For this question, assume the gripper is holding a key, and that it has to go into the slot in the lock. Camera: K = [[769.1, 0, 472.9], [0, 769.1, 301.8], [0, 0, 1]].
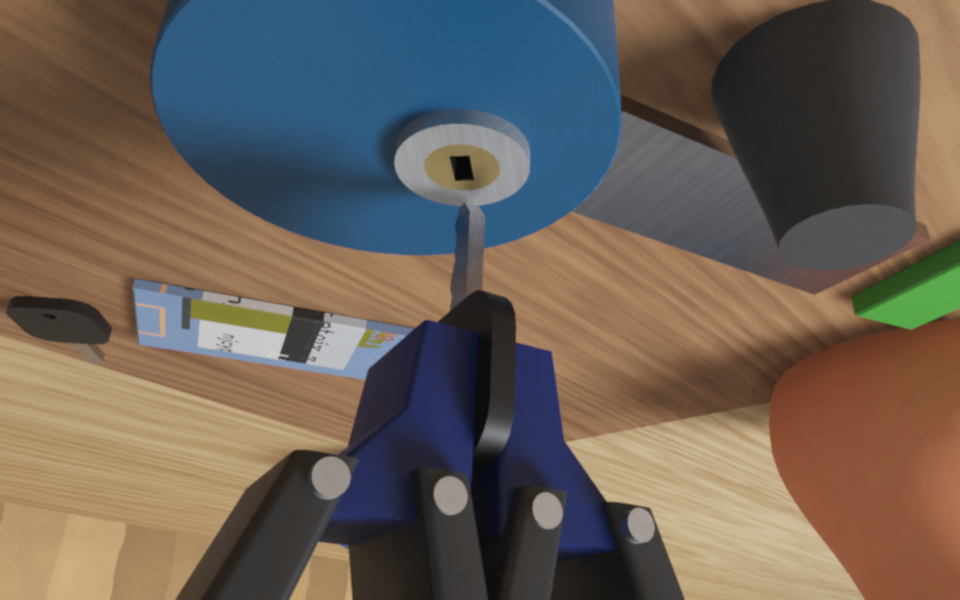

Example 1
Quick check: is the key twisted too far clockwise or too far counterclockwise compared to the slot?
clockwise
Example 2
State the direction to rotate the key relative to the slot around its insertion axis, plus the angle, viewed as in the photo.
counterclockwise, 34°
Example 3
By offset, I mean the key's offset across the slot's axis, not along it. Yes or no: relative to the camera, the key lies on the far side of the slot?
Yes
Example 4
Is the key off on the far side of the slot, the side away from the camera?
Yes
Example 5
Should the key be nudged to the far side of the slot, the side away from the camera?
No
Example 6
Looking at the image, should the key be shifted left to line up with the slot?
Yes
